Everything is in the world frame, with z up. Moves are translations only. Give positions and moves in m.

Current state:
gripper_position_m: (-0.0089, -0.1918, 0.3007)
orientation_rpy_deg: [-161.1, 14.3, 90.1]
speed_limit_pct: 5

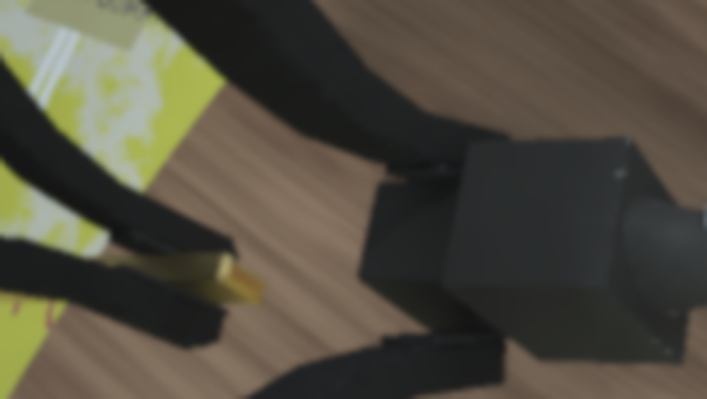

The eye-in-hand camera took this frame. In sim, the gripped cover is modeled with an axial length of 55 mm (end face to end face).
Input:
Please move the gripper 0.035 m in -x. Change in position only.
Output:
(-0.0350, 0.0000, 0.0000)
